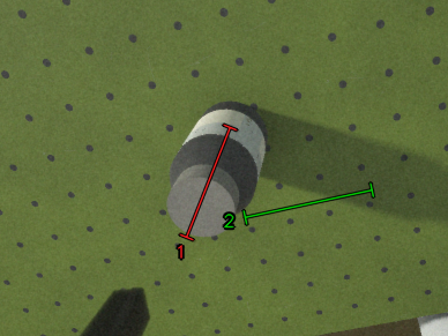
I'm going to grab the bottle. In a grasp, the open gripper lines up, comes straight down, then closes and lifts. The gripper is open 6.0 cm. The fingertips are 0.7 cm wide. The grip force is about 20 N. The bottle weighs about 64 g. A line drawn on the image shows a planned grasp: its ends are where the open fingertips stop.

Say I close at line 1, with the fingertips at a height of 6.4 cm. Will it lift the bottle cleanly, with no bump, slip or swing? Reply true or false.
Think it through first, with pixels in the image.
Open fingertips: (186, 237) and (230, 127)
Way in: clear.
The fingers overlap it by 2.1 cm from their tips.
Width at the pads: 3.3 cm
Once gripped, the pads press on it about 30° from head-on.
Weight: about 64 g
Center of mass: (220, 162), 0.2 cm horizontally from the middle of where it's gripped
The pads can hold that.
Answer: true
